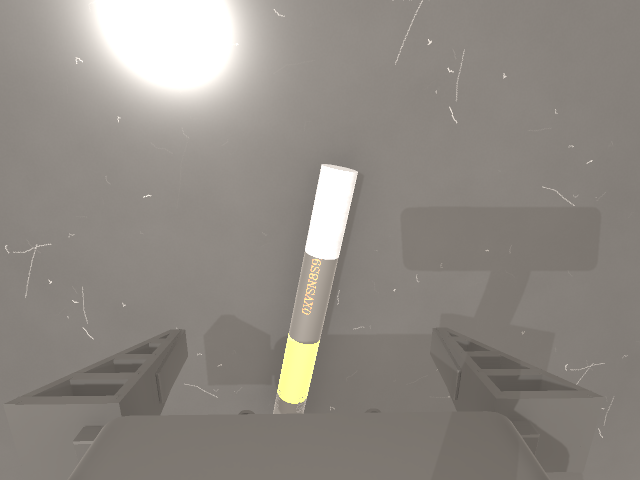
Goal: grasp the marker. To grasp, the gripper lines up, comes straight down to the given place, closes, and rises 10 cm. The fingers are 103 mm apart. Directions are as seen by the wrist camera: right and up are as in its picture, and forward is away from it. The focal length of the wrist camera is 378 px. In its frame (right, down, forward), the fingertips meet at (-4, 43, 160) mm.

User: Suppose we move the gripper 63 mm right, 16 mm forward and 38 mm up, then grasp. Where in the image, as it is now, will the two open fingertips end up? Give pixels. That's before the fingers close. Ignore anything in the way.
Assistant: (334, 249) and (554, 249)

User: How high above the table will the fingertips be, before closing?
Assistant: 10 mm

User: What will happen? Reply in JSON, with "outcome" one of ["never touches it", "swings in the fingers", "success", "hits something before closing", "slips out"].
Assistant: {"outcome": "hits something before closing"}
